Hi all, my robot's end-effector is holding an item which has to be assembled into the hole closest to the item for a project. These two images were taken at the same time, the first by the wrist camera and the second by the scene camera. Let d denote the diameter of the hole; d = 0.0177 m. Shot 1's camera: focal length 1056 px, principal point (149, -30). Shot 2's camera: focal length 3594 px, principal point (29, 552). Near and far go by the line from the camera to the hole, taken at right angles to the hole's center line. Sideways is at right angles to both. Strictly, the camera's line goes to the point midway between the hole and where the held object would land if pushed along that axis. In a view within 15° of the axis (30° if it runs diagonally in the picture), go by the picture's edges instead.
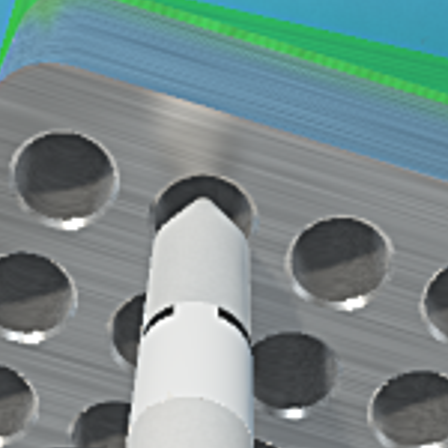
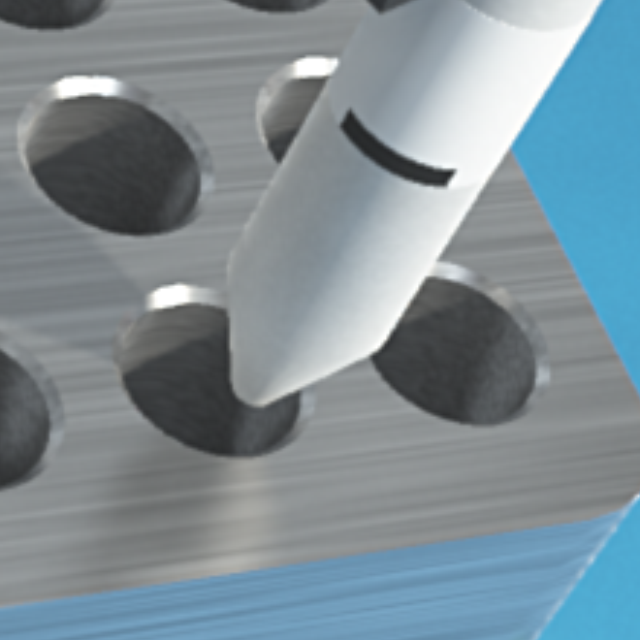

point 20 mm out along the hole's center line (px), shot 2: (287, 233)
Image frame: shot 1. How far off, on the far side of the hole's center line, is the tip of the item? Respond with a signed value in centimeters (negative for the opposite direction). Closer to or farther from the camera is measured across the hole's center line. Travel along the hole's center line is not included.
-0.43
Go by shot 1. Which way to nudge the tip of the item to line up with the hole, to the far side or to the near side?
far side
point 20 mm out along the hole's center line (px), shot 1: (204, 291)
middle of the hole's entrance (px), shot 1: (203, 222)
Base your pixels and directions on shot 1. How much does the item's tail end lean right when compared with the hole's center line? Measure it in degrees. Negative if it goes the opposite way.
-2
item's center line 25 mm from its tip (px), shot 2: (358, 212)
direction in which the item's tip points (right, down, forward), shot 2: [-0.32, 0.57, 0.76]
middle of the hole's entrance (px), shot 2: (214, 371)
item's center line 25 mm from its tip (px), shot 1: (198, 295)
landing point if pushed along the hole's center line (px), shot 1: (203, 201)
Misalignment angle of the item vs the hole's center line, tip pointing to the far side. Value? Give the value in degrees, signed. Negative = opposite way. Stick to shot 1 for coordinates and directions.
1
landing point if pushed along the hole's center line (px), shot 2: (243, 404)
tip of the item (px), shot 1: (203, 208)
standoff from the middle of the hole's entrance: 0.24 cm
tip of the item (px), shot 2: (252, 388)
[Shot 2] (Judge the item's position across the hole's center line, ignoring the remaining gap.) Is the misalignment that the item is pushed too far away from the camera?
No
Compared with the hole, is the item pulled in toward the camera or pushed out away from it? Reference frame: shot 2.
Pulled in
